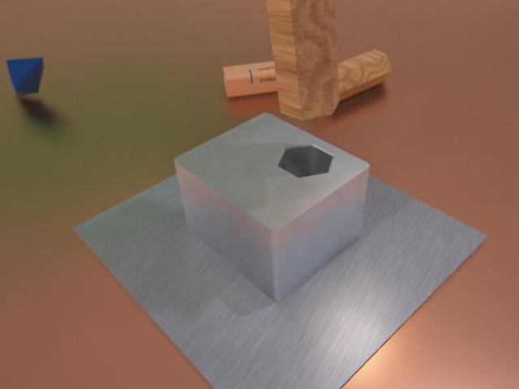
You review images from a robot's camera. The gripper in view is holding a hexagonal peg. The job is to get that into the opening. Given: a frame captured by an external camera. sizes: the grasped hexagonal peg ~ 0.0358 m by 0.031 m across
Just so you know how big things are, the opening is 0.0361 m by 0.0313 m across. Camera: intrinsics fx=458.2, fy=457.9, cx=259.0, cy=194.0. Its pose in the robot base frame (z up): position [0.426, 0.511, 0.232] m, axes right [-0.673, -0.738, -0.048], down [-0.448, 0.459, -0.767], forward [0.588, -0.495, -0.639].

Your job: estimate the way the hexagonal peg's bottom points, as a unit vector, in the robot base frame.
[-0.14, 0.00, -0.99]
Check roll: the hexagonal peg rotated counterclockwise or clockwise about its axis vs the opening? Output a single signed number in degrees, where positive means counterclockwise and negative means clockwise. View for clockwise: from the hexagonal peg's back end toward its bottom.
-2
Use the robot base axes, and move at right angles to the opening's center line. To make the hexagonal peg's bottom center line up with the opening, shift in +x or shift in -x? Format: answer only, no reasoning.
-x
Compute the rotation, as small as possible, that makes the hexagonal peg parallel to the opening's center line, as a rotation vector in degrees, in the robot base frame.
[0, -8, 0]
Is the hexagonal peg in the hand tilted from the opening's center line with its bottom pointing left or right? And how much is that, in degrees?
Right, 6°
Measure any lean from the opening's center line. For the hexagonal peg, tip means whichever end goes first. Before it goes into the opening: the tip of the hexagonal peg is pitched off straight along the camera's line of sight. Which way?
Toward the lens
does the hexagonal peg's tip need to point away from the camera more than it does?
yes
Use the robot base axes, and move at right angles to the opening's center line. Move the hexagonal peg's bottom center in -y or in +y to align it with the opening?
+y
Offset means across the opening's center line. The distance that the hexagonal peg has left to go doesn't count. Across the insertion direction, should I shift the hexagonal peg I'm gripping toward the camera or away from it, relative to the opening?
I should shift it toward the camera.
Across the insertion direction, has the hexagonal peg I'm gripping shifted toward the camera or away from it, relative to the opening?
It has shifted away from the camera.
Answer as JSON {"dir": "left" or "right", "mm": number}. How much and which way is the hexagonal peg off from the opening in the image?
{"dir": "right", "mm": 2}
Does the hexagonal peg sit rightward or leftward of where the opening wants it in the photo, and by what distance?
Rightward, 2 mm
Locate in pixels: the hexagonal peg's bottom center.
(310, 108)
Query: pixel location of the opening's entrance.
(305, 159)
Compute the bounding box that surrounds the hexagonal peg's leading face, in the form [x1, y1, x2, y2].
[284, 97, 336, 119]
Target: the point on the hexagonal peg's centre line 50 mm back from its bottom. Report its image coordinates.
(302, 20)
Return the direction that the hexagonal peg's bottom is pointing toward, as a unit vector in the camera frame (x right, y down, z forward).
[0.14, 0.82, 0.55]
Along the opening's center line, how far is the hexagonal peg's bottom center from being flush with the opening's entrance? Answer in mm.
34 mm
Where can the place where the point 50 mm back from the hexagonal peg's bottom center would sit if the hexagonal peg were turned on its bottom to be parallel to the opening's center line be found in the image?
(312, 22)
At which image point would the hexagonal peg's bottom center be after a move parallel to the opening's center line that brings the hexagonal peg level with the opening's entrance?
(309, 155)
